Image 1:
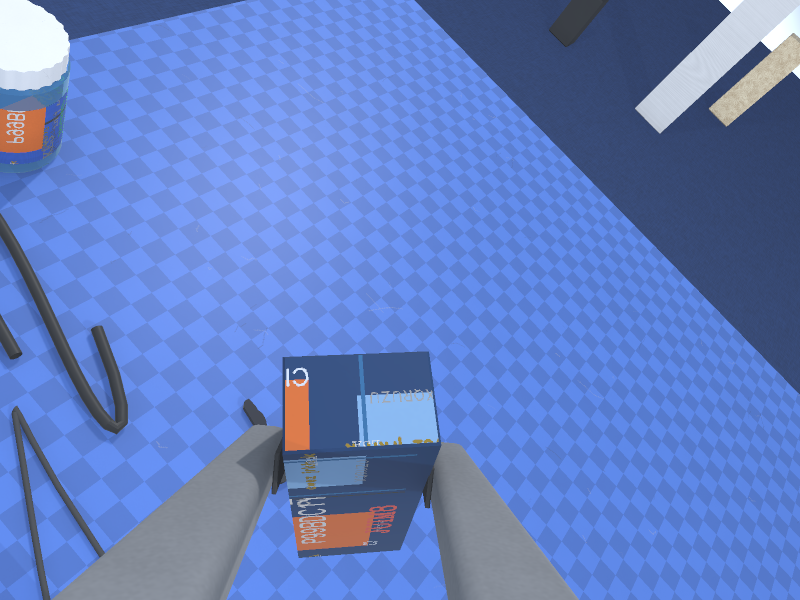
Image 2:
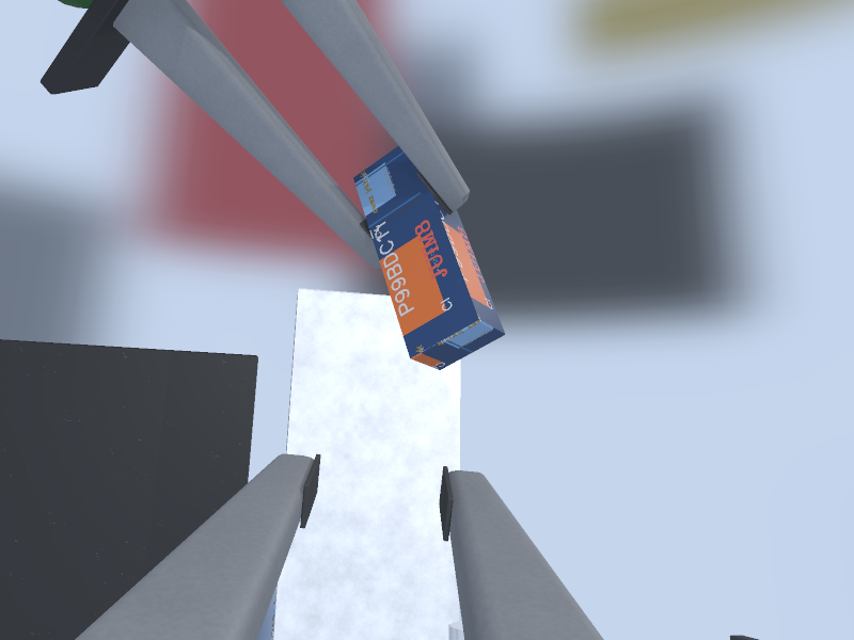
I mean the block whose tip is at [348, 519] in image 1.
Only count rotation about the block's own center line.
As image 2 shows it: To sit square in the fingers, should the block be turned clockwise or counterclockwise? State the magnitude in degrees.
9 deg counterclockwise
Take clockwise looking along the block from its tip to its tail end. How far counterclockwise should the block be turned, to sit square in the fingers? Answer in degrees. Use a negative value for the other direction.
9
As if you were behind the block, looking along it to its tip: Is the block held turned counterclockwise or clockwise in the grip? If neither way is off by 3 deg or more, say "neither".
Counterclockwise
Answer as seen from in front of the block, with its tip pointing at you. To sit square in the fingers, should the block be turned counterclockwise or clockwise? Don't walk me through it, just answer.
Counterclockwise
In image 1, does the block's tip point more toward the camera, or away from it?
Away
